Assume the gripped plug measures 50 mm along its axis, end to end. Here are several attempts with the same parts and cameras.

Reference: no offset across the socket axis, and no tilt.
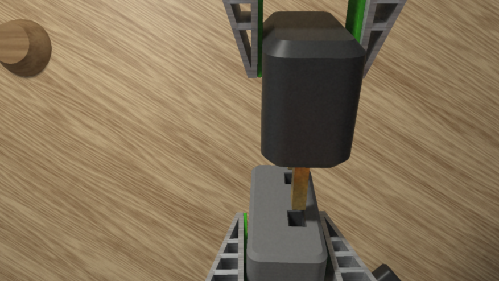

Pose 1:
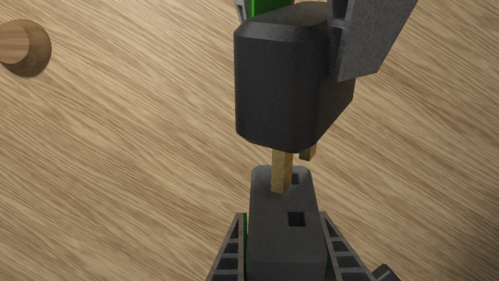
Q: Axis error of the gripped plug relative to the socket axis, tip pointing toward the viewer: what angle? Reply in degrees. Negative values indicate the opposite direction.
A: 0
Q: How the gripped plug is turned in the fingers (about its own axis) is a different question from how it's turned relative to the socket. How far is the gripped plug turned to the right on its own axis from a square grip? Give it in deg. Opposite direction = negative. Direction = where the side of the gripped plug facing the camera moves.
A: 29
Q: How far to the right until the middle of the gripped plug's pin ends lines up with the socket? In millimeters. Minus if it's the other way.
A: 0
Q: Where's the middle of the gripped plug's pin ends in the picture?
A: (295, 171)
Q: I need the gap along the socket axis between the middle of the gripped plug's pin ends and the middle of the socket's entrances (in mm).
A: 8 mm

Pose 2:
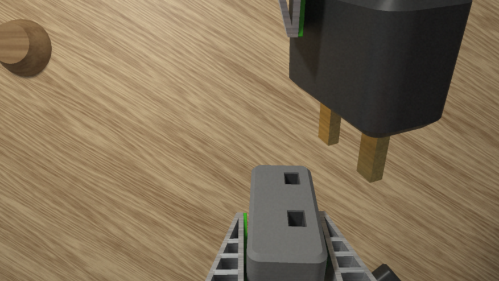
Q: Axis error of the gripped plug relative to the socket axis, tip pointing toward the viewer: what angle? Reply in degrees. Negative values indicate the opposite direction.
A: -3
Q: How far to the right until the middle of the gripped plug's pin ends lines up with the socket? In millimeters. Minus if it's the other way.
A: -15
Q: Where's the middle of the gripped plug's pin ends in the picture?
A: (346, 157)
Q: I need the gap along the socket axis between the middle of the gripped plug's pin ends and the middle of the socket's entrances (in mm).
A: 16 mm

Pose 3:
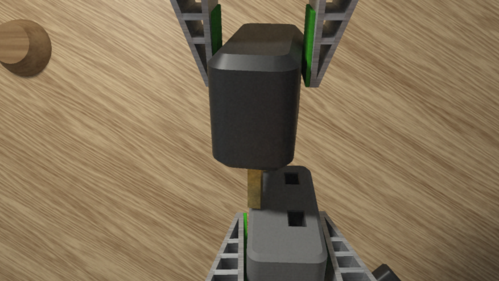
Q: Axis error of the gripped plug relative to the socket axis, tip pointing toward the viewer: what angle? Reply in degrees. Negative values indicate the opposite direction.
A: 0
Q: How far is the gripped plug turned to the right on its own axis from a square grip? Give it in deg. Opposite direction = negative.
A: -7
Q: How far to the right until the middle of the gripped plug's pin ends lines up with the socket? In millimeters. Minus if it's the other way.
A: 12
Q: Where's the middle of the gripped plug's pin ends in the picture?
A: (259, 184)
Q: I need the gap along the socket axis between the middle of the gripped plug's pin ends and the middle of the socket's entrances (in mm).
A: 1 mm

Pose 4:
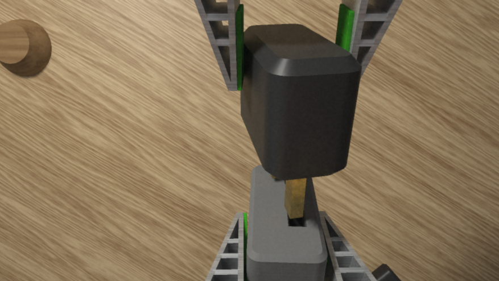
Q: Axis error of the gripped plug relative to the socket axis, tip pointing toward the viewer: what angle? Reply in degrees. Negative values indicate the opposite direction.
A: 0
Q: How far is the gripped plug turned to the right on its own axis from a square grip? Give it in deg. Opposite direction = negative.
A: 13
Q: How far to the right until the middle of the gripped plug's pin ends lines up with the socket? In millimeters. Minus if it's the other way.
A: 4
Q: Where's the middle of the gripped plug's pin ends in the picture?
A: (283, 191)
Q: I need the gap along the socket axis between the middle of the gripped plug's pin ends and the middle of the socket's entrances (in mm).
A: 1 mm
